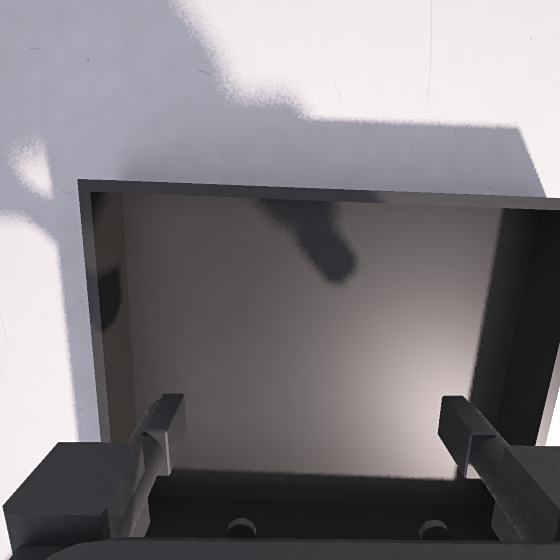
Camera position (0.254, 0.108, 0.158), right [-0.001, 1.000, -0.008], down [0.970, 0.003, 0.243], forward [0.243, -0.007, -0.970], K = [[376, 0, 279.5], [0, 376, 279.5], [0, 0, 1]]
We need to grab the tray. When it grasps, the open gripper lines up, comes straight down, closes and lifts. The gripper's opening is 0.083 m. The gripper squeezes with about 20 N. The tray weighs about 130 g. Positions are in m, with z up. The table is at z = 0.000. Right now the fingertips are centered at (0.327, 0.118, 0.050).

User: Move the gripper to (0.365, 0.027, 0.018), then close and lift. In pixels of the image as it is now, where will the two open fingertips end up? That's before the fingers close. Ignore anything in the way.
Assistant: (3, 446) and (192, 448)

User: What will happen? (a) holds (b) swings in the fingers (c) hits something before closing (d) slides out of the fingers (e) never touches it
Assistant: a

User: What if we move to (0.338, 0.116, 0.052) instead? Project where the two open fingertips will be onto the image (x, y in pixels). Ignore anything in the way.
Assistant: (180, 447) and (433, 449)

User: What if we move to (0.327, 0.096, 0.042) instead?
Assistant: (129, 399) and (367, 401)

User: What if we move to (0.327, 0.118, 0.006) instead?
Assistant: (210, 355) and (399, 356)

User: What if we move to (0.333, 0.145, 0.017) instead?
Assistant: (273, 379) and (472, 380)

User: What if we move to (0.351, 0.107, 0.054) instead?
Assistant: (154, 486) and (404, 488)

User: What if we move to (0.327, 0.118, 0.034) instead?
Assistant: (196, 389) and (422, 390)

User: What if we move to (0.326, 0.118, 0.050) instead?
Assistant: (185, 410) and (439, 412)

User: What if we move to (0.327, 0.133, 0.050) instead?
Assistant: (232, 413) and (485, 415)
